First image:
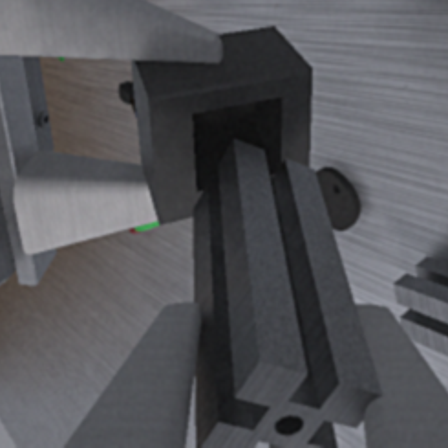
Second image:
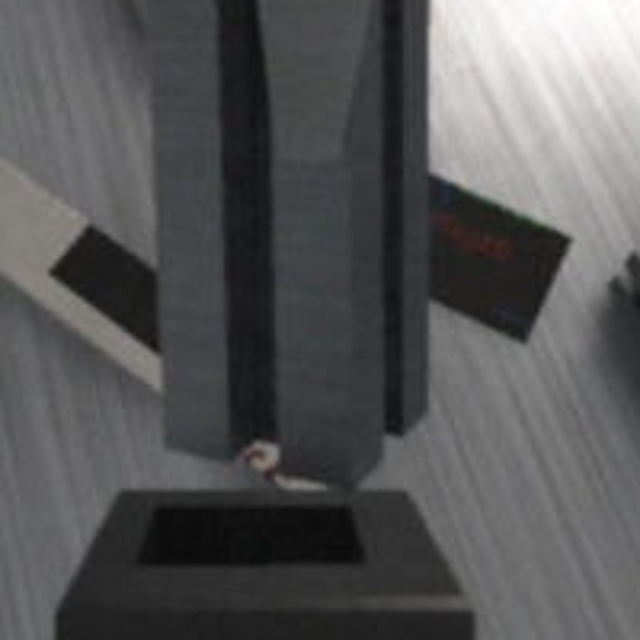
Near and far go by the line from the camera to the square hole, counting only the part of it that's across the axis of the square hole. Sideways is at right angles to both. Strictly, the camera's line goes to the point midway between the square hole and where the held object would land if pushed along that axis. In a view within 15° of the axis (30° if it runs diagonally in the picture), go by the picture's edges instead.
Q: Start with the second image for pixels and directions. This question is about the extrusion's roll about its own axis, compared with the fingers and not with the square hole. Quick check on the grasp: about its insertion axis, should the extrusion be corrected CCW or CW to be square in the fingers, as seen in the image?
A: CCW
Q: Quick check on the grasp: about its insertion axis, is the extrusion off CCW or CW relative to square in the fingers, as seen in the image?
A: CW
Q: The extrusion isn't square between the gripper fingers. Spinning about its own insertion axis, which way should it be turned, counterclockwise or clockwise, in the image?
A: counterclockwise
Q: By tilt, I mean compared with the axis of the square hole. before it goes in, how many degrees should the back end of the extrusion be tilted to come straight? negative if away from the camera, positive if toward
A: -13°
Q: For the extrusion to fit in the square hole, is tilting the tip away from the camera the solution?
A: No
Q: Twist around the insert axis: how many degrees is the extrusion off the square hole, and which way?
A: 28°, clockwise
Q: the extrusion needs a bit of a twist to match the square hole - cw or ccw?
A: ccw
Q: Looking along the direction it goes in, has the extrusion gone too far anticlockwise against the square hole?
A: No
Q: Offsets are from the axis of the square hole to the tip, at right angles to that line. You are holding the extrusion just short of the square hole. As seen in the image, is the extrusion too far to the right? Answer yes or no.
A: Yes
